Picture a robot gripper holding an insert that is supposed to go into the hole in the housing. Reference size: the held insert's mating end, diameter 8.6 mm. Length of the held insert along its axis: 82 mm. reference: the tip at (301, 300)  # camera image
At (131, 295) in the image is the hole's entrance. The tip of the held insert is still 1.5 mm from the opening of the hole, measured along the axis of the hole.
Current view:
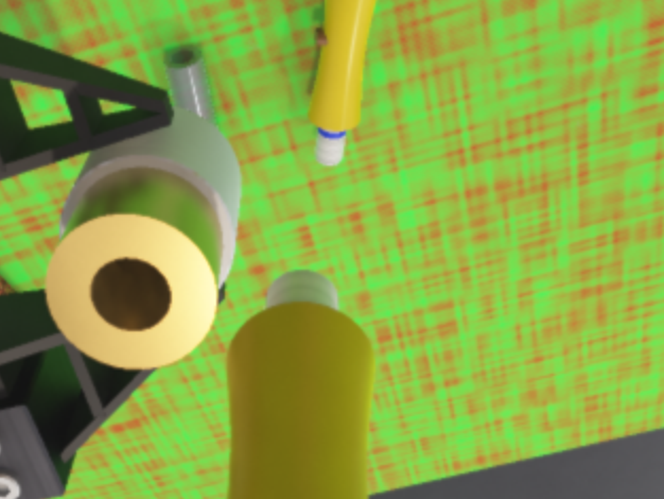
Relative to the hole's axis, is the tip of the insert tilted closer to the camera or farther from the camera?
closer
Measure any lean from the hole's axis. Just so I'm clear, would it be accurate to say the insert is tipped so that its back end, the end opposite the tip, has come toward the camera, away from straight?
No
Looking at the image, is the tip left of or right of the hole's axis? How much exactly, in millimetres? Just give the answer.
20.2 mm right
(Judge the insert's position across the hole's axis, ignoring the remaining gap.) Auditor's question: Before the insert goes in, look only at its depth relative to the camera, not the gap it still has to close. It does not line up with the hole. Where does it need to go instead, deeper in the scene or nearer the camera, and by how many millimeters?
Deeper in the scene, 3.2 mm
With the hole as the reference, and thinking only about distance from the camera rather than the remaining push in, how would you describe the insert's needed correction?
Further from the camera
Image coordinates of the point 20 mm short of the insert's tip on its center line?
(299, 394)
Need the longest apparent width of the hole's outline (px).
83
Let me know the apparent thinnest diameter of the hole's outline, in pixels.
72
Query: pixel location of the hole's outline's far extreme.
(128, 331)
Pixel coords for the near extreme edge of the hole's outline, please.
(134, 257)
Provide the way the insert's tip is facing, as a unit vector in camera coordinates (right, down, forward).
[0.05, -0.57, 0.82]
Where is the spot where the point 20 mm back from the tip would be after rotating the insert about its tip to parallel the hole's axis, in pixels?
(304, 390)
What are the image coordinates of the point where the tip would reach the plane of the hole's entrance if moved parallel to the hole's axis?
(301, 295)
